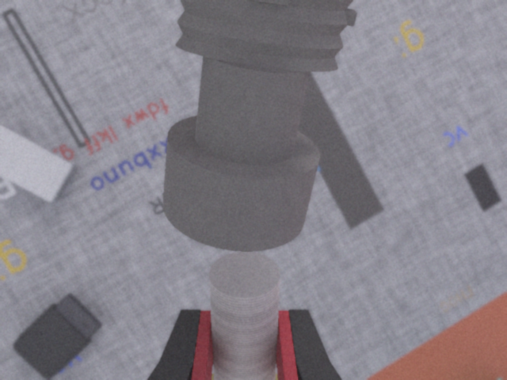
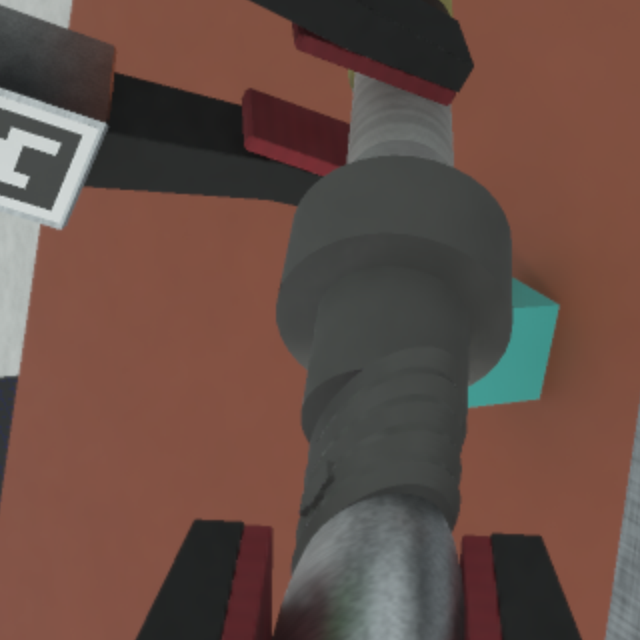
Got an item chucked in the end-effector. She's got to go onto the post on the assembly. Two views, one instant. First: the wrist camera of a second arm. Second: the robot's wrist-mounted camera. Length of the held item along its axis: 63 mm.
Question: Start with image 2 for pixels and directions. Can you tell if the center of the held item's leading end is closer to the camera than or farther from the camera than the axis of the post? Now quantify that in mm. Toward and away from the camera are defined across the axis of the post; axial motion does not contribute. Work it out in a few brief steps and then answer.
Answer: Image 2: leading end at x=400, y=241, post at x=399, y=188
Image 1: leading end at x=234, y=209, post at x=244, y=273
Let g be the gap along the axis, d the offset away from image 2's camera, and s the offset to the right in image 2
s ≈ 0.2 mm
In image 2 it looks 5.8 mm out along the axis: 0.52 g + 0.85 d = 5.8
In image 1 it looks 10.6 mm out along the axis: 0.77 g + 0.28 d + 0.57 s = 10.6
Solving: g = 14.3 mm, d = -1.9 mm
Answer: 1.9 mm closer

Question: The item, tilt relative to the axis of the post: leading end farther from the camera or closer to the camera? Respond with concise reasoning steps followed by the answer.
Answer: Leading end at x=400, y=241
30 mm back along its center line: x=380, y=459
If it were straight, that would be at x=397, y=430
The difference has a component of 32.4 px farther from the camera
At about 8.3 px/mm, that's 32.4 / 8.3 = 3.9 mm
Its tail end leans asin(3.9 / 30) = 7° that way, so its leading end points closer to the camera
Answer: closer

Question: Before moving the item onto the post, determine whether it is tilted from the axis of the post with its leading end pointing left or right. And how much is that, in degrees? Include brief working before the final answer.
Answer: Leading end at x=400, y=241
30 mm back along its center line: x=380, y=459
If it were straight, that would be at x=397, y=430
The difference has a component of 17.4 px left
At about 11.2 px/mm, that's 17.4 / 11.2 = 1.6 mm
Its tail end leans asin(1.6 / 30) = 3° that way, so its leading end points right
Answer: 3 degrees right
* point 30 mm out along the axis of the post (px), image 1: x=244, y=120
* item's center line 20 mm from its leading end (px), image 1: x=251, y=96
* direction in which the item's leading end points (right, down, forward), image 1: [-0.14, 0.86, 0.49]
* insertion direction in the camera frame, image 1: [0.00, 0.86, 0.51]
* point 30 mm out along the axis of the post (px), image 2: x=396, y=345
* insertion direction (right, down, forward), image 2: [0.04, -0.55, 0.84]
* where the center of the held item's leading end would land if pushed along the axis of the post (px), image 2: x=402, y=174
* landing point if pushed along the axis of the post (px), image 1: x=235, y=275

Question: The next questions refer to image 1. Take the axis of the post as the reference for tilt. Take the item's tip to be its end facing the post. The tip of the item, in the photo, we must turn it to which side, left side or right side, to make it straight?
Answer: right
